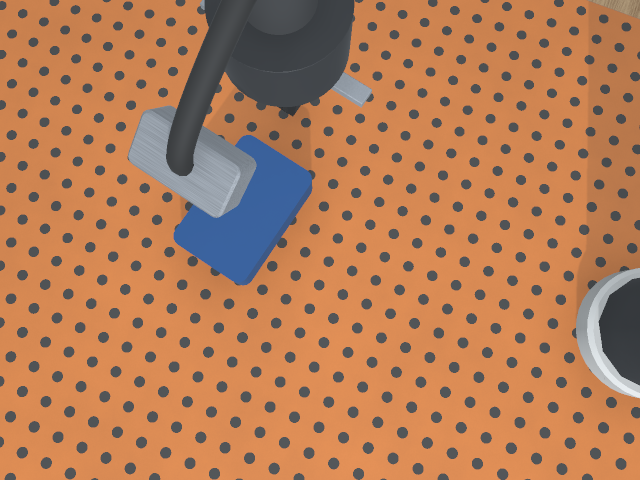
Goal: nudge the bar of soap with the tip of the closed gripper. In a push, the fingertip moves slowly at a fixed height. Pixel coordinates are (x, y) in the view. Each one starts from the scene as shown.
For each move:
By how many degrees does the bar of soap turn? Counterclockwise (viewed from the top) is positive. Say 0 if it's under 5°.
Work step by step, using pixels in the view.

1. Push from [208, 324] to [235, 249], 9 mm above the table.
Center of mass: [245, 211]
Looking along the push, its line passes 1 mm right of the center of mass.
That leaves almost no lever to turn it.
Answer: 0

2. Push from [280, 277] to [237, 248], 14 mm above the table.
Center of mass: [245, 211]
Looking along the push, its line passes 25 mm left of the center of mass.
Pushing on the left turns it clockwise.
Answer: -20

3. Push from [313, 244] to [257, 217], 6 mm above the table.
Center of mass: [245, 211]
The line of the push goes through the center of mass.
That leaves almost no lever to turn it.
Answer: 0

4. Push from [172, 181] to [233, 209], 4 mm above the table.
Center of mass: [245, 211]
Looking along the push, its line passes 1 mm right of the center of mass.
That leaves almost no lever to turn it.
Answer: 0

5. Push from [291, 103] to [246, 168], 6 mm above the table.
Center of mass: [245, 211]
Looking along the push, its line passes 20 mm right of the center of mass.
Pushing on the right turns it counterclockwise.
Answer: 6
